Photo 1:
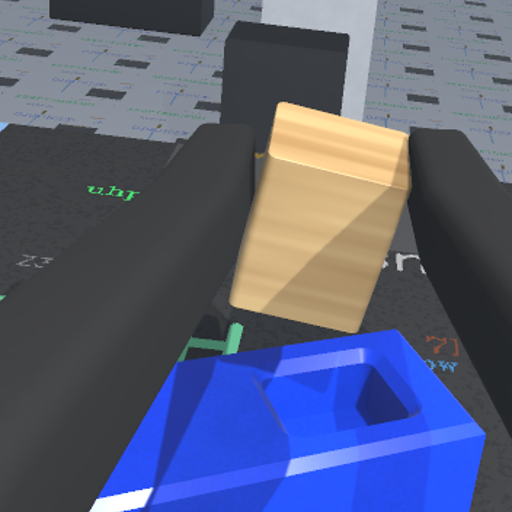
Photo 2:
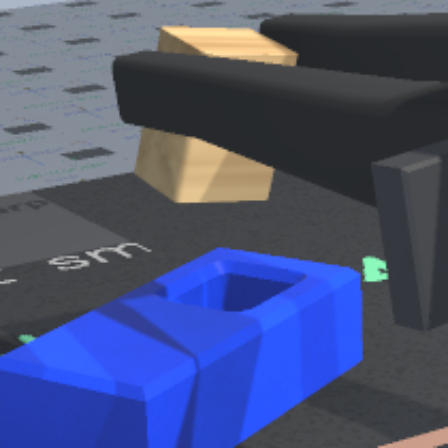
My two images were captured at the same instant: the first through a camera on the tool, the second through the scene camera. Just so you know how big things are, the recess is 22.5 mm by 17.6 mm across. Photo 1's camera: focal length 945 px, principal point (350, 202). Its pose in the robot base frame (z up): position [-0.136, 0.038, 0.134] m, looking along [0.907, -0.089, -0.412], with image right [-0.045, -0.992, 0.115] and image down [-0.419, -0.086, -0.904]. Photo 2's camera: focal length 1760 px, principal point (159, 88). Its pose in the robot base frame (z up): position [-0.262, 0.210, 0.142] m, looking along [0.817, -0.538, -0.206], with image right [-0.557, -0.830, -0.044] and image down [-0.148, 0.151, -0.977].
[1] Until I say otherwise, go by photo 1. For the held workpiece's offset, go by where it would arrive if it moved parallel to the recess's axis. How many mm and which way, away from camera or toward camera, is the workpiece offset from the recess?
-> 4.5 mm toward the camera.
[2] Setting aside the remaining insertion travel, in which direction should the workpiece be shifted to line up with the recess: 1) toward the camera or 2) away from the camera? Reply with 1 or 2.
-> 2
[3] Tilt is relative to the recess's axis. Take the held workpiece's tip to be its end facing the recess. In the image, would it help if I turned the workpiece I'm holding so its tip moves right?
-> Yes
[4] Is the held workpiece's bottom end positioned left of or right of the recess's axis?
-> left
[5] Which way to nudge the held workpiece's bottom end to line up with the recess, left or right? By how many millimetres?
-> right, 8.4 mm
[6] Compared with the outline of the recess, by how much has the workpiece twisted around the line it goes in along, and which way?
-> Clockwise, 24°.
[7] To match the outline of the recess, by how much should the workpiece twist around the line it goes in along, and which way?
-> Anticlockwise, 24°.
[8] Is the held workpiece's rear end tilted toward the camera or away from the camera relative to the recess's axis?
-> toward
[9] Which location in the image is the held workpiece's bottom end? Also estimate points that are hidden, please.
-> (297, 287)
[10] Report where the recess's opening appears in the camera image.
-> (335, 389)
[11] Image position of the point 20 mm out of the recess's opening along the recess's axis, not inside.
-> (348, 290)
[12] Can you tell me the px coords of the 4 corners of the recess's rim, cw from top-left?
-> (258, 370), (371, 352), (415, 408), (294, 431)
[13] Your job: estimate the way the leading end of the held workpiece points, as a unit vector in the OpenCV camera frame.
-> [-0.27, 0.79, 0.55]
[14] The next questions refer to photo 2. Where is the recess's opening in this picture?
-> (231, 285)
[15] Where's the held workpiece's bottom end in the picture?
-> (200, 186)
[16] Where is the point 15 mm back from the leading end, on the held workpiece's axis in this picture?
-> (215, 109)
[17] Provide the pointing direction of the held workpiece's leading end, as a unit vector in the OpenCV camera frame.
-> [-0.18, 0.95, 0.27]
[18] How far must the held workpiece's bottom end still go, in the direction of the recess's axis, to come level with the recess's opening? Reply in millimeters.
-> 22.0 mm
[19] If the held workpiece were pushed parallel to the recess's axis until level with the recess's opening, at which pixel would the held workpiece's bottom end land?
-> (205, 299)
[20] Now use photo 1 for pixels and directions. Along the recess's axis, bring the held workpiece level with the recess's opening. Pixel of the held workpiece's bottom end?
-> (285, 399)
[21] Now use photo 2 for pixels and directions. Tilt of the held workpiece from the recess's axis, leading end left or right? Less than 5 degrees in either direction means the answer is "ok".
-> left
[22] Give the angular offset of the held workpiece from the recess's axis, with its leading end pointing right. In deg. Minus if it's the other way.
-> -13
